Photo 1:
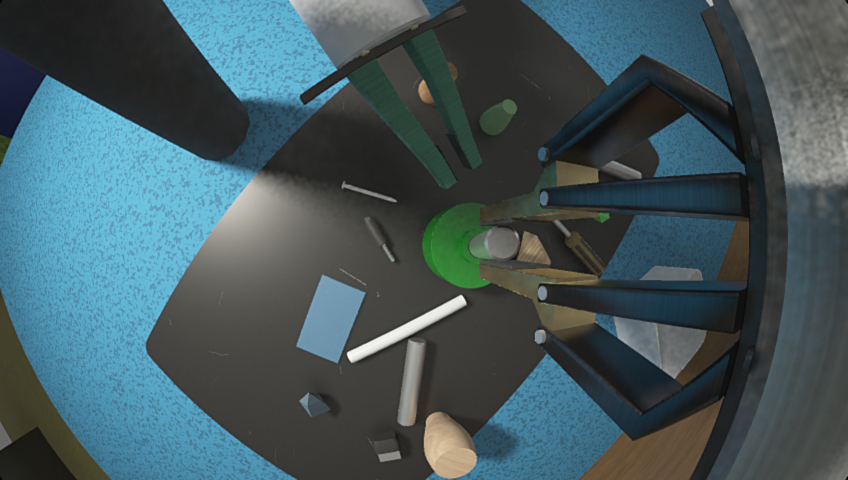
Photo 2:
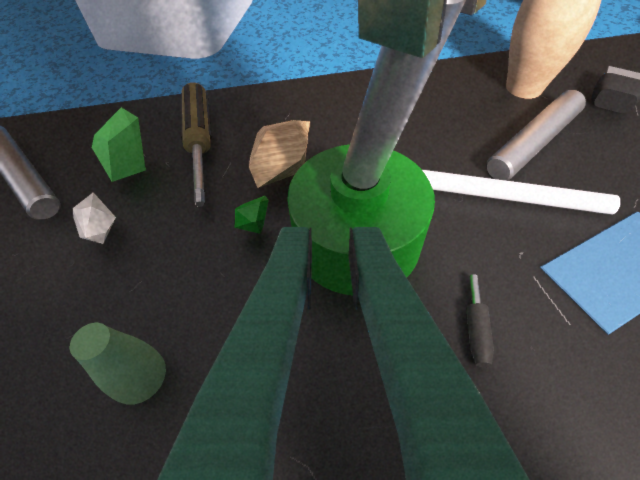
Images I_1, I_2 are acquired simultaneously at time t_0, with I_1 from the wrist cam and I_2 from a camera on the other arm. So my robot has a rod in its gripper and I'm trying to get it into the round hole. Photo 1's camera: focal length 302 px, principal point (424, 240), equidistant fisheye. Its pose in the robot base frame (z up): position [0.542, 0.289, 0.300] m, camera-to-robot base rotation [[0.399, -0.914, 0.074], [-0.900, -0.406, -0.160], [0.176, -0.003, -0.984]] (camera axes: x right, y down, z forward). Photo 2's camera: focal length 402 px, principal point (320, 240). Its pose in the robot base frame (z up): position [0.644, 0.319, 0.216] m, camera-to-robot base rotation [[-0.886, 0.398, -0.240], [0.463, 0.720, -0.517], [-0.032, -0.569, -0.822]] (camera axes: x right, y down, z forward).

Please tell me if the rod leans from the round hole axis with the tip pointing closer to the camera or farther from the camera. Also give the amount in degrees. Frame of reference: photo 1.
Farther, 13.9°
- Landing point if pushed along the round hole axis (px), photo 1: (479, 246)
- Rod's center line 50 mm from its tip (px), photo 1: (489, 245)
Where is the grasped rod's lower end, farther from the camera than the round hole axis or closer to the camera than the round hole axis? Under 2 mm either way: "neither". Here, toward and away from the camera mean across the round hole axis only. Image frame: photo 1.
neither
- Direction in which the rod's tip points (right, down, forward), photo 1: [0.06, 0.04, 1.00]
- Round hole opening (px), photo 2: (360, 176)
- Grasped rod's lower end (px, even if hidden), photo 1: (480, 246)
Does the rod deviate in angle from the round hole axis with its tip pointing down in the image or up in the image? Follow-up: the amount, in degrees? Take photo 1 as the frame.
Down, 1.5°
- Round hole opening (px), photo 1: (479, 246)
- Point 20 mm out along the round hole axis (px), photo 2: (362, 143)
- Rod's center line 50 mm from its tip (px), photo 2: (392, 93)
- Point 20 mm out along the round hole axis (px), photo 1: (488, 247)
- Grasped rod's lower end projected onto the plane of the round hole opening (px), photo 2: (360, 176)
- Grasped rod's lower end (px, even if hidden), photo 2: (360, 173)
